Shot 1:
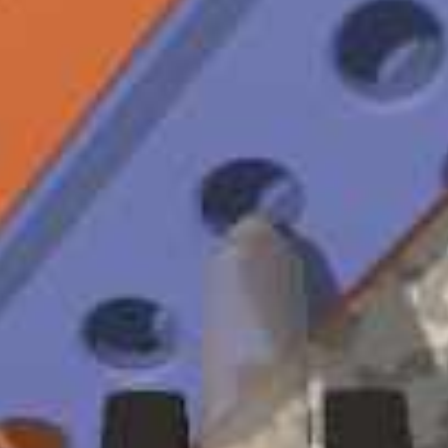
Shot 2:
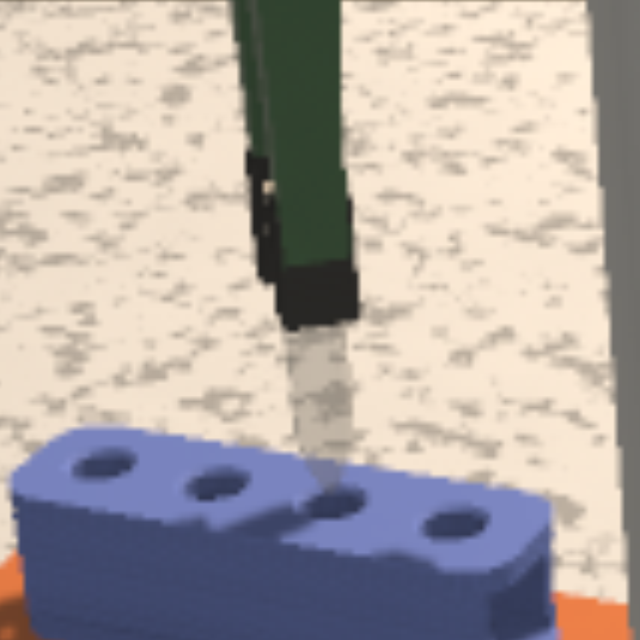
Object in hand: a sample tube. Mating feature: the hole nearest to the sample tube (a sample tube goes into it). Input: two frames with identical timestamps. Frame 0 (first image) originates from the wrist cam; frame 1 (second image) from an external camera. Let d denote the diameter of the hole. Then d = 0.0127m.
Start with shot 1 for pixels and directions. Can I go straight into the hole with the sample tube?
Yes. It's lined up and straight, so guide it straight in.
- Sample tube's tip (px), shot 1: (253, 222)
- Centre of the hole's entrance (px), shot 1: (251, 209)
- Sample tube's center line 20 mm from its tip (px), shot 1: (254, 320)
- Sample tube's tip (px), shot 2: (329, 488)
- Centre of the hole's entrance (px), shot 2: (330, 501)
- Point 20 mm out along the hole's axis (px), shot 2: (321, 407)
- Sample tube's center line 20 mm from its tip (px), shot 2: (320, 394)
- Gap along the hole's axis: 2.9 mm
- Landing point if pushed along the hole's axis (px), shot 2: (330, 502)
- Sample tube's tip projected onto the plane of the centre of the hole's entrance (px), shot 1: (253, 209)
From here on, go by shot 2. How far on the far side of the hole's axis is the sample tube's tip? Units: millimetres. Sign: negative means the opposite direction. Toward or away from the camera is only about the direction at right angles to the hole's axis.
-0.2
